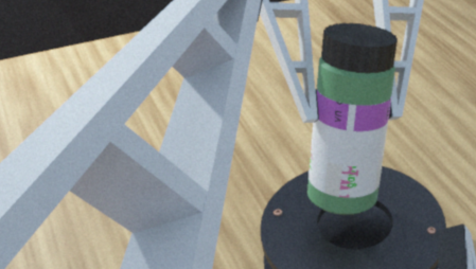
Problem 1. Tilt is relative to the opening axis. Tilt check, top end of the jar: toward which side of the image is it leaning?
Right

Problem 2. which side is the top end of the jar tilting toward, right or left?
right

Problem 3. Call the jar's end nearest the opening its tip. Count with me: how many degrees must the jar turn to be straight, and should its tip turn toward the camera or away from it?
12 degrees, away from the camera.

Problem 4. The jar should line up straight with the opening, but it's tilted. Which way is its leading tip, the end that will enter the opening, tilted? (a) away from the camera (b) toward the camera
b

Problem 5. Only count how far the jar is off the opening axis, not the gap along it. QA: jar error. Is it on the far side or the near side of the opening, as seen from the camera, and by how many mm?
Far side, 2.9 mm

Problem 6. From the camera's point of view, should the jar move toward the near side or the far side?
Toward the near side.

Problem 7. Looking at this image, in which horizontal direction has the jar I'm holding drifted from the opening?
To the left.

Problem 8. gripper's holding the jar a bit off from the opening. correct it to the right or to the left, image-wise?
to the right

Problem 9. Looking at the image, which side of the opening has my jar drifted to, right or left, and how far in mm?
Left, 6.8 mm
